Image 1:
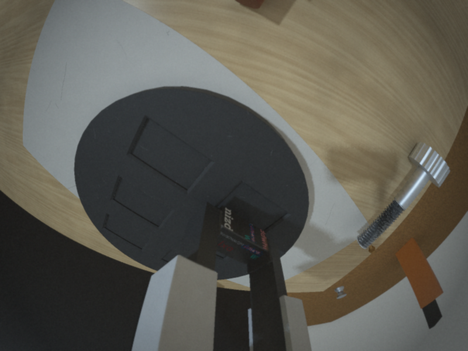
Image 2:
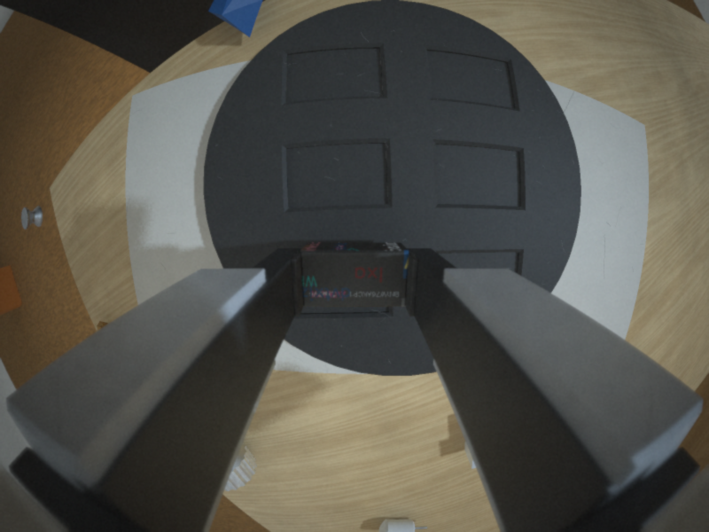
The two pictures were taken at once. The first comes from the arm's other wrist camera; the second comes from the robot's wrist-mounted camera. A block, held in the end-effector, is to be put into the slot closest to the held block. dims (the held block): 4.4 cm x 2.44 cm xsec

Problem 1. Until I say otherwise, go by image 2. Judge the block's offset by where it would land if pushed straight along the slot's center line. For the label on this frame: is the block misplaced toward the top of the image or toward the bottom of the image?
Top
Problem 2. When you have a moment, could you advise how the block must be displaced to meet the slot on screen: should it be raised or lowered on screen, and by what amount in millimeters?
Lowered, 13.4 mm
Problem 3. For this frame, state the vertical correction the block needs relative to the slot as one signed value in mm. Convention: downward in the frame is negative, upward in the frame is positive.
-13.4 mm
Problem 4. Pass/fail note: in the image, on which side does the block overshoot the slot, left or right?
Right
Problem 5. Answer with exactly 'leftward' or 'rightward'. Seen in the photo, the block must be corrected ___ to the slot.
leftward
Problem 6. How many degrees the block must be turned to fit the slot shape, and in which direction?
2.0° counterclockwise
